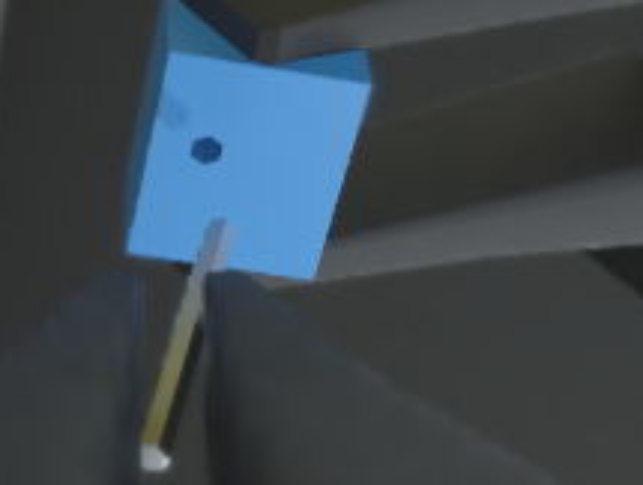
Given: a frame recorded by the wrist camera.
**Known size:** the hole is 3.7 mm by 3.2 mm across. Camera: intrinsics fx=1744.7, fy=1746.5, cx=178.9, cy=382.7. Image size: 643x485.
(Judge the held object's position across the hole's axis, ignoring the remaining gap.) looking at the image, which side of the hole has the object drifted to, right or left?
right
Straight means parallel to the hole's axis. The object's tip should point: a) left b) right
a
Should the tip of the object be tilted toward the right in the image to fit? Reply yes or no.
no
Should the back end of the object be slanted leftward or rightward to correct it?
It should be slanted rightward.
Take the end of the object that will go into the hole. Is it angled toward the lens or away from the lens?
Away from the lens
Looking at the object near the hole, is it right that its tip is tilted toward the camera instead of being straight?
No
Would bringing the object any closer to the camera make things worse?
No
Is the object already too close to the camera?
No
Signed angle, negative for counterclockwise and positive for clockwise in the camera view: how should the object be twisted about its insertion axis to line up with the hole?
-12.0°
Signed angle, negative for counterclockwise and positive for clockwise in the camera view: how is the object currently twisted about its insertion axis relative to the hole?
12.0°
